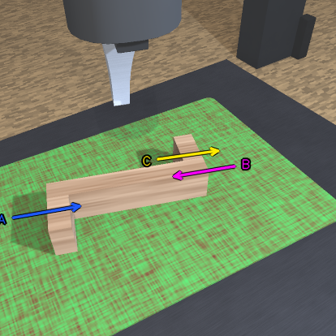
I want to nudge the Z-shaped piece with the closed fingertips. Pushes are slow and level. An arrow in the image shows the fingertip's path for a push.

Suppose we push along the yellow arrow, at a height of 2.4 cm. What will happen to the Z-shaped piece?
It slides, and turns clockwise by about 5° (seen from above).
